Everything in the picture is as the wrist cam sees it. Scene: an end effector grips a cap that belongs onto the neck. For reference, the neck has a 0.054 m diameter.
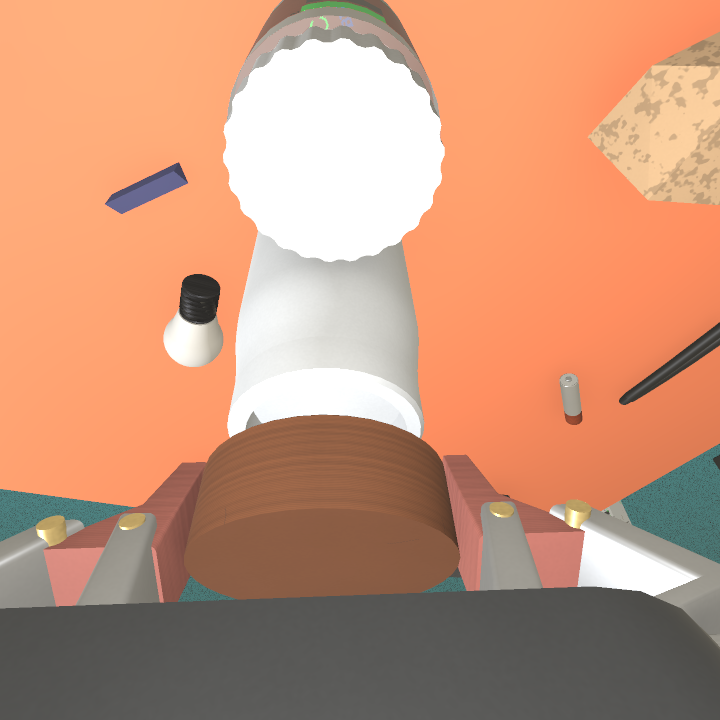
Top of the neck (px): (327, 437)
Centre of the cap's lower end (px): (326, 485)
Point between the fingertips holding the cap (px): (326, 491)
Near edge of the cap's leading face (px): (327, 413)
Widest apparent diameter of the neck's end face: 189 px
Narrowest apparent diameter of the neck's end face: 108 px
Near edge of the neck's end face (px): (328, 374)
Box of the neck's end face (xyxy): [231, 374, 420, 483]
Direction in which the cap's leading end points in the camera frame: [-0.03, -0.72, 0.69]
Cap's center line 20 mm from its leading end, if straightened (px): (325, 566)
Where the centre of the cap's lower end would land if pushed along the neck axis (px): (327, 437)
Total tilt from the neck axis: 0°
